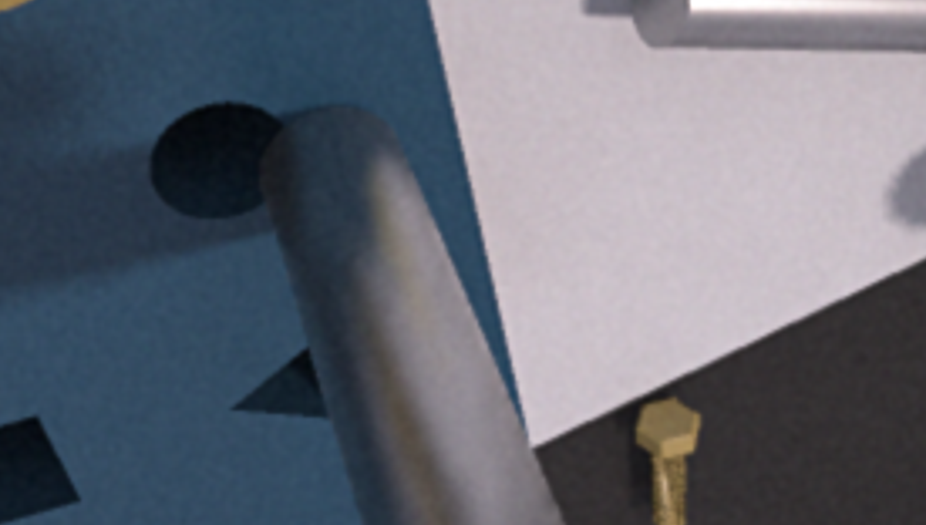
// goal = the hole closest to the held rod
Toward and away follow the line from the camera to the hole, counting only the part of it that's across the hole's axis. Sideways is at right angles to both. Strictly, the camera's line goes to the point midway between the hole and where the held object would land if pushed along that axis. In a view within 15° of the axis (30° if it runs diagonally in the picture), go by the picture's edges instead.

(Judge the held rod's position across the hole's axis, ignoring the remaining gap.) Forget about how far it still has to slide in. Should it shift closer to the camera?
Yes
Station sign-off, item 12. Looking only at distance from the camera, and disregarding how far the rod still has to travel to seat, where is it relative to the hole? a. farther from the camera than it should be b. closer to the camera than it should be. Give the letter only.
a
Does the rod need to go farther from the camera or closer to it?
Closer to the camera, by 6 mm.
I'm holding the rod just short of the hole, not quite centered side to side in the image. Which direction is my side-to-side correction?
Leftward.
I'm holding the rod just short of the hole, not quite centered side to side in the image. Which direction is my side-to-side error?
Rightward.
